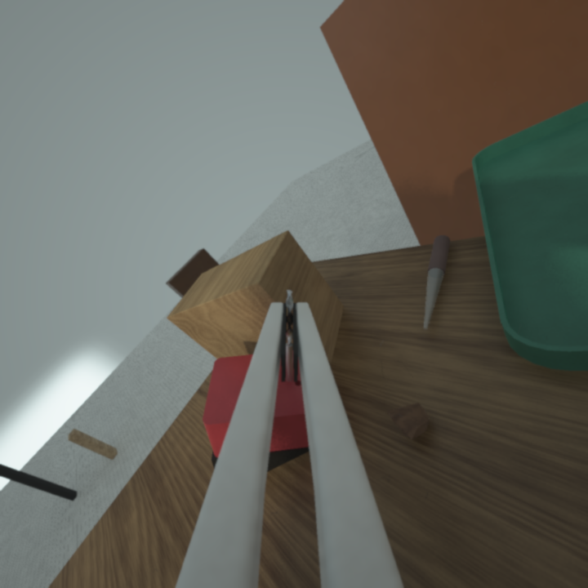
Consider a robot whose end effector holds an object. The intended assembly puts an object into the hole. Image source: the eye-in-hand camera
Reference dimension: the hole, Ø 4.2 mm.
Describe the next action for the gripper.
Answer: Tilt the object's tail end 3 degrees to the left and 4 degrees toward the viewer, pivoting on its leading end. Shift the object 5.3 mm to the right and 1.9 mm toward the viewer. Then slide it straight in.
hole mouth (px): [298, 383]
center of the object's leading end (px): [289, 379]
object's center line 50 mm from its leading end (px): [289, 310]
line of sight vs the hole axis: 41 degrees
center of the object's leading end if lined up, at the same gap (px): [298, 381]
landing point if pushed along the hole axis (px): [289, 381]
